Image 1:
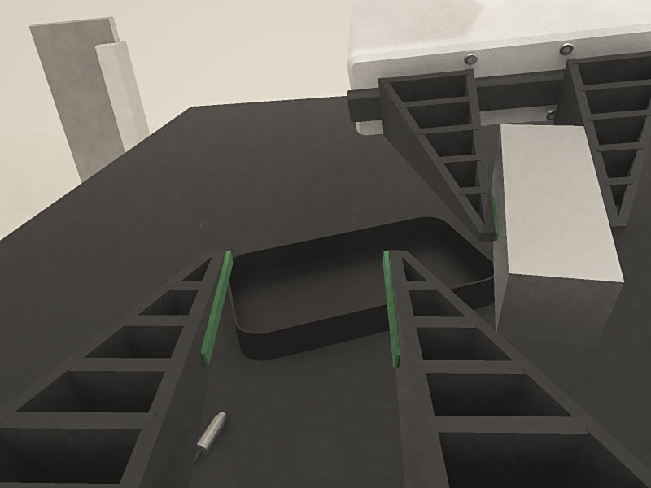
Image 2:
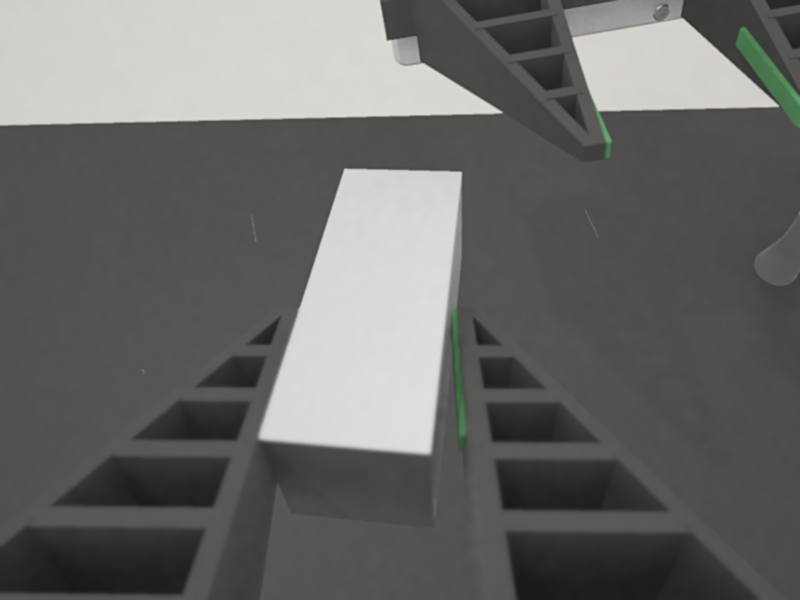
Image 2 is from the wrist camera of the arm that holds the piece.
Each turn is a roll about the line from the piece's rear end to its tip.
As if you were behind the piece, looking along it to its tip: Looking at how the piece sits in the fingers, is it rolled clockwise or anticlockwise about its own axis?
Anticlockwise
